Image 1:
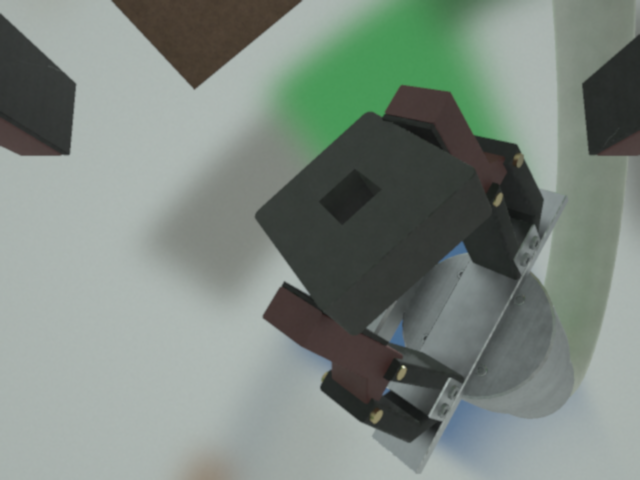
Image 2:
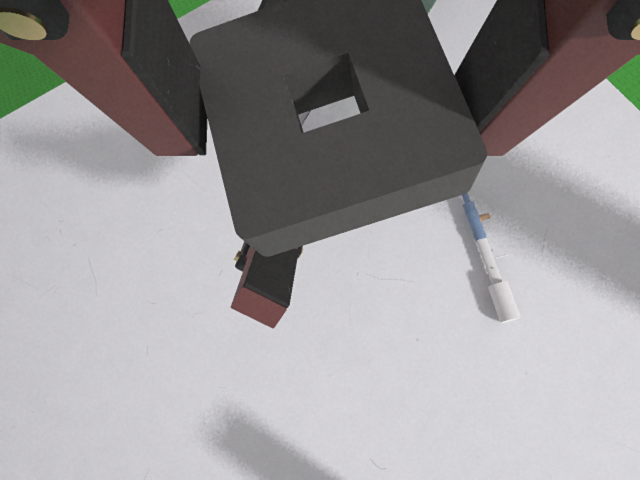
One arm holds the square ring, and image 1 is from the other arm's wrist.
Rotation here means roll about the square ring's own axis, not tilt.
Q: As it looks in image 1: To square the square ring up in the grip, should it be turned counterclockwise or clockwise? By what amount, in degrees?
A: Counterclockwise, 16.1°

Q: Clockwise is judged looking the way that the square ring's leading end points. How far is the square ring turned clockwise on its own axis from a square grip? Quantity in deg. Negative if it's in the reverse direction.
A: -16.1

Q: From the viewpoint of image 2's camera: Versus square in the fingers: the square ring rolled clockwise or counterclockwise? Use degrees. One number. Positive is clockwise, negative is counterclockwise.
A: -16.1

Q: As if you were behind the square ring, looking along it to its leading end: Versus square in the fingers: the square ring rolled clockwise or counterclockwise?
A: Counterclockwise
